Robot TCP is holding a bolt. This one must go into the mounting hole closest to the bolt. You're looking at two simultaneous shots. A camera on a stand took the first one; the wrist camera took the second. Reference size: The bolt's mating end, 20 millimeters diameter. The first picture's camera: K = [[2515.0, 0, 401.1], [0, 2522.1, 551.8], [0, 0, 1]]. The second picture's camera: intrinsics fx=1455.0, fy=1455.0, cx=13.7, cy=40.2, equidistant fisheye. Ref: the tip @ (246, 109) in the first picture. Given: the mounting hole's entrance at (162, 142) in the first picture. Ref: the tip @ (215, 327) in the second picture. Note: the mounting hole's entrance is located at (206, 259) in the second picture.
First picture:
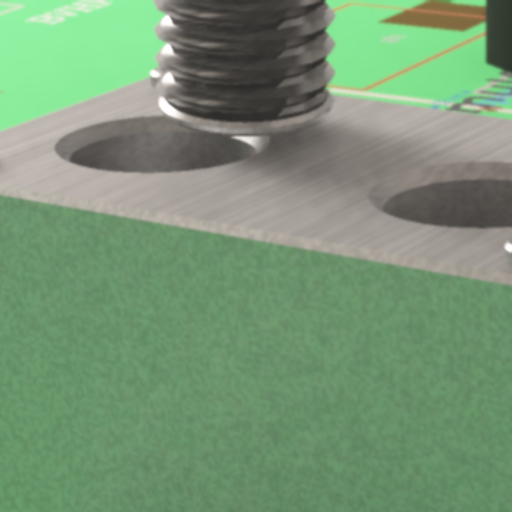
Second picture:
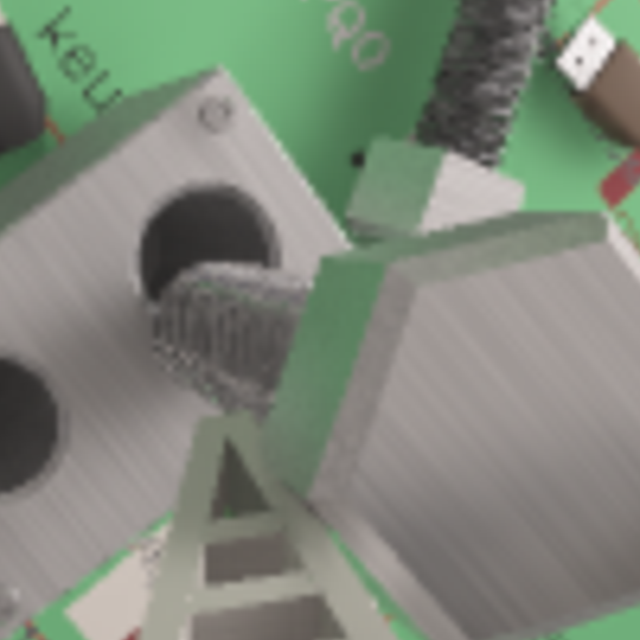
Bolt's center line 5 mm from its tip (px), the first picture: (245, 65)
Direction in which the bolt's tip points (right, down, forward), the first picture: [-0.02, 0.88, 0.48]
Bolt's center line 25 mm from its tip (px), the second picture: (255, 341)
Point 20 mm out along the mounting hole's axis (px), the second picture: (248, 263)
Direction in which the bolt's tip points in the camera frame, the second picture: [-0.08, 0.11, 0.99]
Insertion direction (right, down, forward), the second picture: [-0.16, 0.12, 0.98]
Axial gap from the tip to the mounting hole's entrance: 0.3 cm
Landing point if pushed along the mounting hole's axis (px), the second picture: (210, 325)
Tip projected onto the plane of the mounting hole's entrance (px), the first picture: (247, 131)
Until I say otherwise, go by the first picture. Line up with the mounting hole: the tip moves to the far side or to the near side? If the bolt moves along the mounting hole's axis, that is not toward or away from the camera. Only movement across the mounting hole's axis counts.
Near side
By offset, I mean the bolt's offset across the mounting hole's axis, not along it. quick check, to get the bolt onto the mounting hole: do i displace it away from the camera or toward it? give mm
toward the camera, 3 mm
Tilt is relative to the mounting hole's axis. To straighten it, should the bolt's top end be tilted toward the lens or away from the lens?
Away from the lens, 4.3 degrees.
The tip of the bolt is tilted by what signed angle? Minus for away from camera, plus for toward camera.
-4.3°
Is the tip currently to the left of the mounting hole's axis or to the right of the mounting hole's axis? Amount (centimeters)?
0.9 cm right
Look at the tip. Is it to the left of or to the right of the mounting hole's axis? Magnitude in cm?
0.9 cm right
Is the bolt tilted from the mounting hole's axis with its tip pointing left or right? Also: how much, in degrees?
1.5° left
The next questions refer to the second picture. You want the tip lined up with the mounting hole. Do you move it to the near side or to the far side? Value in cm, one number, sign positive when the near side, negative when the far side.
0.2
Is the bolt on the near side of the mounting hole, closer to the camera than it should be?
No
